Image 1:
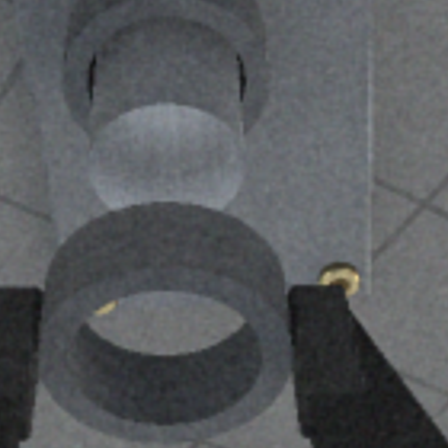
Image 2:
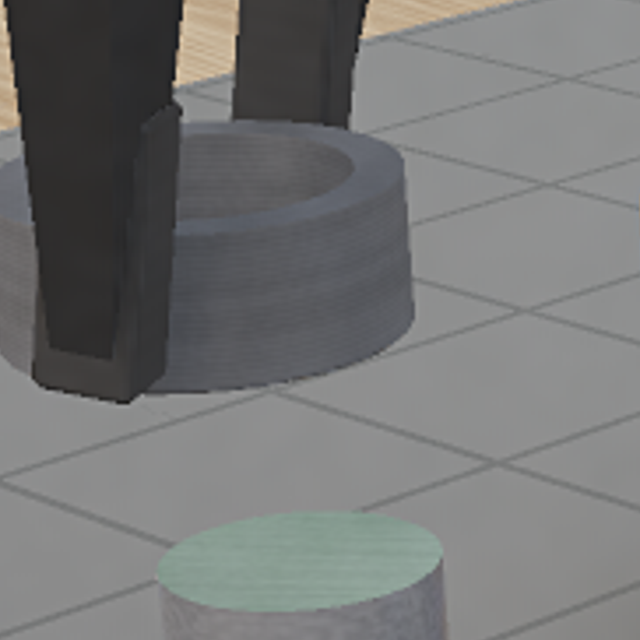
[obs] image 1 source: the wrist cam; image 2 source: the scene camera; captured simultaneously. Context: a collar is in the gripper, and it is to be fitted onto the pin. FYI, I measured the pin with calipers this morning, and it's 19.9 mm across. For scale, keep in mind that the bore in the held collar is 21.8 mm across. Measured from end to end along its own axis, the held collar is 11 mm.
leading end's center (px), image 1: [165, 291]
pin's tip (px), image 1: [166, 167]
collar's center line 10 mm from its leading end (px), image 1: [165, 354]
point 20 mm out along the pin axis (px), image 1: [167, 278]
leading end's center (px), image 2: [207, 329]
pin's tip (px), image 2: [300, 559]
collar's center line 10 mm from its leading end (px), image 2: [194, 189]
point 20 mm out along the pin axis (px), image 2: [277, 287]
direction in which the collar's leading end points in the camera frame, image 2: [0.02, 0.93, 0.37]
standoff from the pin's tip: 16.7 mm
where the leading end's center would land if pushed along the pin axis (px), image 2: [227, 555]
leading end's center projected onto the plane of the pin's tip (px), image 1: [165, 200]
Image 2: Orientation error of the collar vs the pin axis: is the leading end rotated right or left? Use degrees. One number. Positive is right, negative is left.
0
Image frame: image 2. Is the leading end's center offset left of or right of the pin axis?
left
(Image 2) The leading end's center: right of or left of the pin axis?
left
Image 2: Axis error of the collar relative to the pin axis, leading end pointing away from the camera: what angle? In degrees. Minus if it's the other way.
0
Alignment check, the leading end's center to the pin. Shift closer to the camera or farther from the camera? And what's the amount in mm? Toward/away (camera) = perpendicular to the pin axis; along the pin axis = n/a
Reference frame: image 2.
closer, 2.2 mm
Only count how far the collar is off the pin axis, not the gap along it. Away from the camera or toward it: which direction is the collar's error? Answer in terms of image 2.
Away from the camera.
